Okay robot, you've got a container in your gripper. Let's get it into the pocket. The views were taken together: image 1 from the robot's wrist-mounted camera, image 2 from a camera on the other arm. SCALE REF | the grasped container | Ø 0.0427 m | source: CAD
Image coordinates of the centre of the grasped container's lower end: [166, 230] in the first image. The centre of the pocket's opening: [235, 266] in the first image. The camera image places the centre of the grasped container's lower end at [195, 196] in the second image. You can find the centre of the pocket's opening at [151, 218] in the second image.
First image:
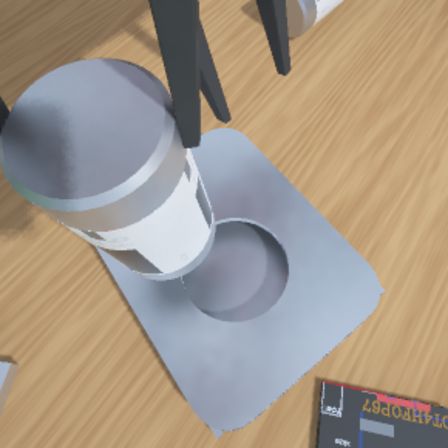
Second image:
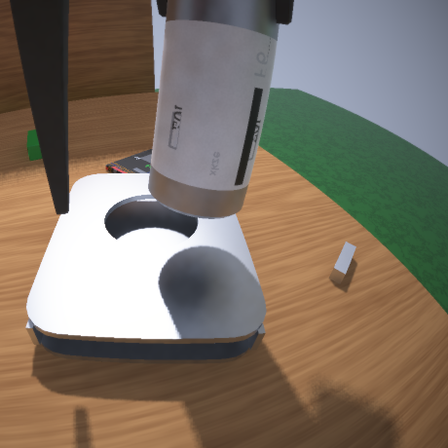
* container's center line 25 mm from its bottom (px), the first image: [152, 211]
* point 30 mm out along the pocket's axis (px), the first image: [233, 240]
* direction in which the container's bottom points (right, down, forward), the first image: [0.04, 0.42, 0.91]
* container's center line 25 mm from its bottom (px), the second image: [205, 142]
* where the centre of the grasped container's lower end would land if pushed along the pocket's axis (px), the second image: [190, 244]
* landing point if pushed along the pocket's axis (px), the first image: [176, 254]

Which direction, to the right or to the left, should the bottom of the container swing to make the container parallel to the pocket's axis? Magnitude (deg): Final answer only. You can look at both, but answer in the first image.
5° left

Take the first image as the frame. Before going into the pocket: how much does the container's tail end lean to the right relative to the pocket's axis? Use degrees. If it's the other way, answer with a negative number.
-5

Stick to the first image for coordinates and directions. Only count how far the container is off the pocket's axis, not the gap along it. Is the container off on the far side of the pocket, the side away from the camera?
Yes

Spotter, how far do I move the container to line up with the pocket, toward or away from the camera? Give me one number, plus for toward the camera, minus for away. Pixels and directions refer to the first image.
+13.4 mm

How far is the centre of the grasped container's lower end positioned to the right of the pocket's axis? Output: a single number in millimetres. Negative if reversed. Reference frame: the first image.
-26.1

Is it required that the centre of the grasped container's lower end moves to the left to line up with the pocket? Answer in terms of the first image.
no

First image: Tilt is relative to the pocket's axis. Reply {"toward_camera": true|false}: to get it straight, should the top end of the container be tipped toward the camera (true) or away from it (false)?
{"toward_camera": false}

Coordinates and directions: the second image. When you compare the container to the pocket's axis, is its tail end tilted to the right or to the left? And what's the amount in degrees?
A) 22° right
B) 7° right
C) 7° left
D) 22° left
B
